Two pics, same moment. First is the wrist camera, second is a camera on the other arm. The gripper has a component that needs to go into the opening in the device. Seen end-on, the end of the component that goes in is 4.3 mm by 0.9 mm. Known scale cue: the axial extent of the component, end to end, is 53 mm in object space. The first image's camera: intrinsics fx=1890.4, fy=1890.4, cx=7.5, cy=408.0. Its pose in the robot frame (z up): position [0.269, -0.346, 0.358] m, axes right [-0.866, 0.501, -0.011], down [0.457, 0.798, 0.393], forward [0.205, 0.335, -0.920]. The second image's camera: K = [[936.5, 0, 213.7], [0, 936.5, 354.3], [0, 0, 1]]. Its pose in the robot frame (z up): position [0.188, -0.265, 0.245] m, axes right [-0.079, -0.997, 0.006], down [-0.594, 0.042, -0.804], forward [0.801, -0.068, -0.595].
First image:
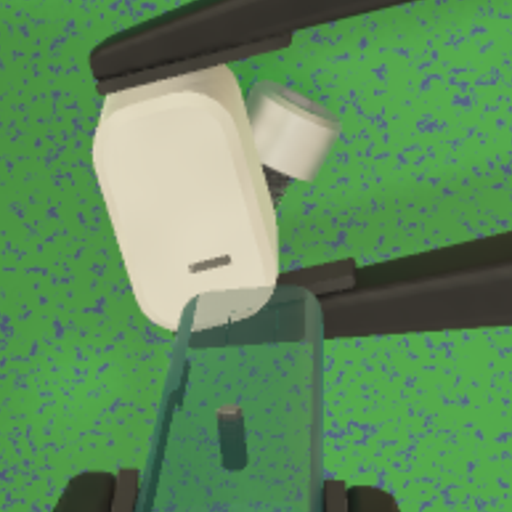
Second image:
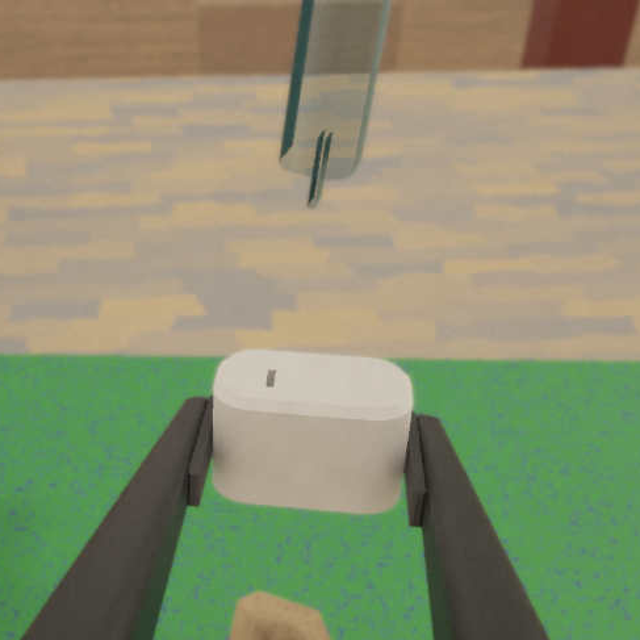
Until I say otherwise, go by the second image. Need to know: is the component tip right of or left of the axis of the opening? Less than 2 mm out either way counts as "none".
right
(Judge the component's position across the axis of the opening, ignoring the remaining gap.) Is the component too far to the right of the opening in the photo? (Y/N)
Y
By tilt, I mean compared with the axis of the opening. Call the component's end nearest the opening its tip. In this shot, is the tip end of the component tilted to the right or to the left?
It's tilted to the left.
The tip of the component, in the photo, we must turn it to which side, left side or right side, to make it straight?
right
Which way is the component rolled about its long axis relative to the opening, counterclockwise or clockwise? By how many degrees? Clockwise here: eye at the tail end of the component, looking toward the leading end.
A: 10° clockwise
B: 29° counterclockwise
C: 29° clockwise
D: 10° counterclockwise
A
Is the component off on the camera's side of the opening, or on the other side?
the camera's side
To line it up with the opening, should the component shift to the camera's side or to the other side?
the other side
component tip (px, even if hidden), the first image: (253, 313)
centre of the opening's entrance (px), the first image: (210, 264)
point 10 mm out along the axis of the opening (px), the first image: (206, 300)
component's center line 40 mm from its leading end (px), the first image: (233, 483)
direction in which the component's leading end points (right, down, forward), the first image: [0.16, -0.35, 0.92]
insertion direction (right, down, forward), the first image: [0.13, -0.43, 0.89]
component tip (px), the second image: (314, 203)
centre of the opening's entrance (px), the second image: (270, 378)
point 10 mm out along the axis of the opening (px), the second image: (274, 310)
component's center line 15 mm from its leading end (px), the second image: (336, 67)
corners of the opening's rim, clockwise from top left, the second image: (268, 369), (276, 370), (273, 387), (265, 386)
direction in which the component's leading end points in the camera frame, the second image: [-0.10, 0.86, 0.50]
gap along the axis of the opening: 26.8 mm
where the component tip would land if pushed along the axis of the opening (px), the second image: (300, 405)
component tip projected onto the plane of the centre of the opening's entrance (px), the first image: (257, 213)
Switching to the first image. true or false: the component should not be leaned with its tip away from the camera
true
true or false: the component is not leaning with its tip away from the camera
false
